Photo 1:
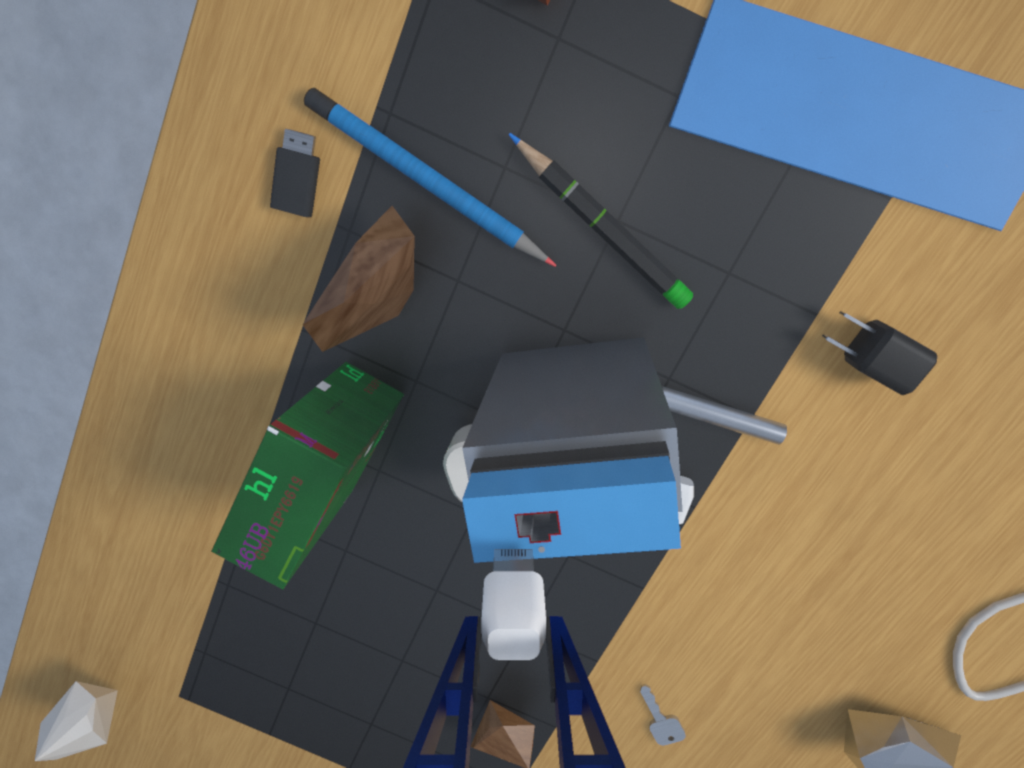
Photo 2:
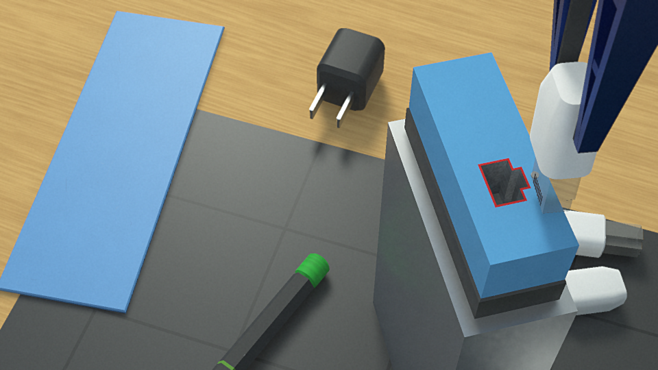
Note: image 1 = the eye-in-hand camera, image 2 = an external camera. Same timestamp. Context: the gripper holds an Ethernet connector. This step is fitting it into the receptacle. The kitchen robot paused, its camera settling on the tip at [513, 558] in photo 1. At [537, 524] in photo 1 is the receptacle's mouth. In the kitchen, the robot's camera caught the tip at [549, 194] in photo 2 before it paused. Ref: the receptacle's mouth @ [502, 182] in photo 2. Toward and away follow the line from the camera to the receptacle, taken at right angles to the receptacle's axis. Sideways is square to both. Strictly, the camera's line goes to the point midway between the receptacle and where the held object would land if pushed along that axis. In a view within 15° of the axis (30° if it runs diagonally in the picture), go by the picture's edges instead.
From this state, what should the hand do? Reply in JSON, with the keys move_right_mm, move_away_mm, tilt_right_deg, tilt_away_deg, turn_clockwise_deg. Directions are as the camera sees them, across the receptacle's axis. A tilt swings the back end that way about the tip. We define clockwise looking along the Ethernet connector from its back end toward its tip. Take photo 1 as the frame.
{"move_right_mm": 5.7, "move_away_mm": -10.5, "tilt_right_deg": -6, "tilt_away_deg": 1, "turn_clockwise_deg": -8}
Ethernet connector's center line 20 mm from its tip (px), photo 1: [513, 599]
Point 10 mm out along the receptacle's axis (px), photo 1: [535, 542]
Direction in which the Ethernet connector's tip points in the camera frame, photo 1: [0.00, -0.31, 0.95]
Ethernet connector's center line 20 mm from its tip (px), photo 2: [563, 138]
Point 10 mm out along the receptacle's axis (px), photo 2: [508, 159]
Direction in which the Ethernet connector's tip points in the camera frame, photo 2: [0.02, 0.64, 0.77]
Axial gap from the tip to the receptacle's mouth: 3.8 mm
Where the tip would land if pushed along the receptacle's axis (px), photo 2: [546, 202]
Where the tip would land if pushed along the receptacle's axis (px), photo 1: [514, 551]

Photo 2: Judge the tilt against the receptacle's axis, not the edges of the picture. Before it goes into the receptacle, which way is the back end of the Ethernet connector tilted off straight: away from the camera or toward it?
The back end is tilted 5° away from the camera.

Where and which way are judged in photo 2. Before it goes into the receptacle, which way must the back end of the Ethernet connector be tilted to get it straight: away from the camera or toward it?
The back end must be tilted 5° toward the camera.
